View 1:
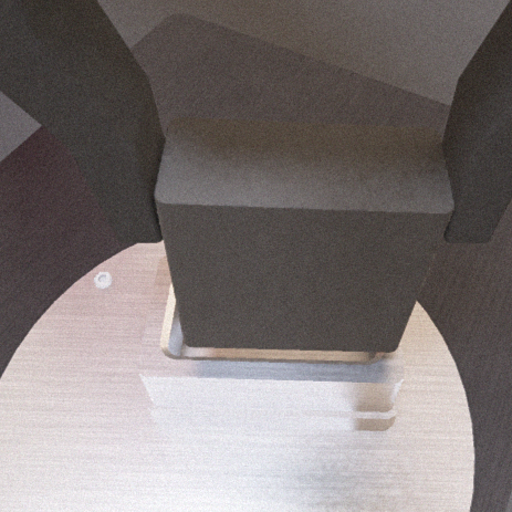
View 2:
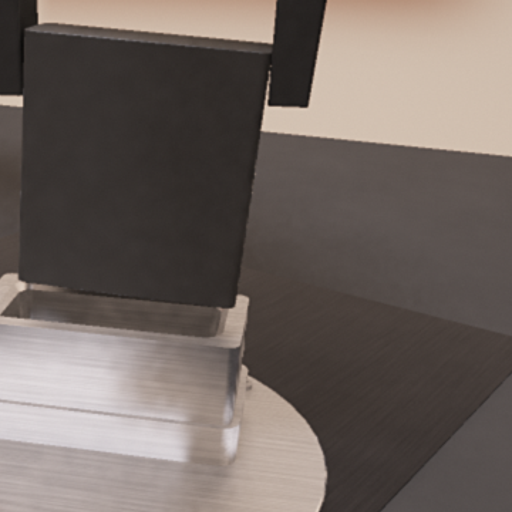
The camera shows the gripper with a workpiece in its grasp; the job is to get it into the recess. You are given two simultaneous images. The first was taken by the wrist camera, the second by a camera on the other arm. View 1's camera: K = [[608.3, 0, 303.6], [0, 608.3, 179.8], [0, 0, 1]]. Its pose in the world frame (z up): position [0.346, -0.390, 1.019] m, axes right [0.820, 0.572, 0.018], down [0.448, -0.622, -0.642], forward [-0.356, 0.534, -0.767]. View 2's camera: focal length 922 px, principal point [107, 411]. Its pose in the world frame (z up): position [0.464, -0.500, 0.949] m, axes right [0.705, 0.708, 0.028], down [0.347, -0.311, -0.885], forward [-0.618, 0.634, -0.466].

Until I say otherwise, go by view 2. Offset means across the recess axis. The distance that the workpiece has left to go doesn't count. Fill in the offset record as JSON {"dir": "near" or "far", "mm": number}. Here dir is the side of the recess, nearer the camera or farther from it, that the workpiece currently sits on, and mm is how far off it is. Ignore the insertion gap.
{"dir": "near", "mm": 5}
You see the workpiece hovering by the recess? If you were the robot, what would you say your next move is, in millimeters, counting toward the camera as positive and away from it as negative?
-5 mm
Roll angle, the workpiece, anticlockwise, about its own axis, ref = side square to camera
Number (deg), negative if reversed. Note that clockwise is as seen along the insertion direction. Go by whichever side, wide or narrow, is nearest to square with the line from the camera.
-7
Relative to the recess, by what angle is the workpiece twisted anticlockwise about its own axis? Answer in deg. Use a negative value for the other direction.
1
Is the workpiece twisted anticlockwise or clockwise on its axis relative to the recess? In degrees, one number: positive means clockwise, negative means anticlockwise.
-1
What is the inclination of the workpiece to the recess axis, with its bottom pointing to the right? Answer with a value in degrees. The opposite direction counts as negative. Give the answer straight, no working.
-2
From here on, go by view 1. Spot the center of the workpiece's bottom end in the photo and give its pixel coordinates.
[292, 310]
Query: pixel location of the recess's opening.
[274, 314]
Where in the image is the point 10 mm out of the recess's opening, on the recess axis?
[273, 298]
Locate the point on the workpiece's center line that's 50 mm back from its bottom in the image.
[302, 202]
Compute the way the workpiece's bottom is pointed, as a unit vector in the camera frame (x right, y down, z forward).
[-0.06, 0.65, 0.76]
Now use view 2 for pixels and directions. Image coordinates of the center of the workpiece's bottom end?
[130, 281]
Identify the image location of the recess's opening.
[112, 307]
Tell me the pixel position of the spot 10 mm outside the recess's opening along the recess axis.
[113, 274]
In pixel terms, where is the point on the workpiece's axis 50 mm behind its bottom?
[146, 93]
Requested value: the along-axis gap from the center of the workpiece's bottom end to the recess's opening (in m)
0.010 m
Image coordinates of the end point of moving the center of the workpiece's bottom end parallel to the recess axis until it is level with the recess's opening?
[129, 314]
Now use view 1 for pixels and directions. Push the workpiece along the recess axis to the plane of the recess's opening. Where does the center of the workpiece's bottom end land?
[292, 326]
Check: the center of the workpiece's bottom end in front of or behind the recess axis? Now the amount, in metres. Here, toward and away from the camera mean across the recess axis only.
in front, 0.004 m
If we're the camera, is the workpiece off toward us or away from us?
toward us
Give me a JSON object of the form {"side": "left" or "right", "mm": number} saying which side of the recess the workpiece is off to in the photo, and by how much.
{"side": "right", "mm": 5}
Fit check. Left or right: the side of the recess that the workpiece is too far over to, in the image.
Right
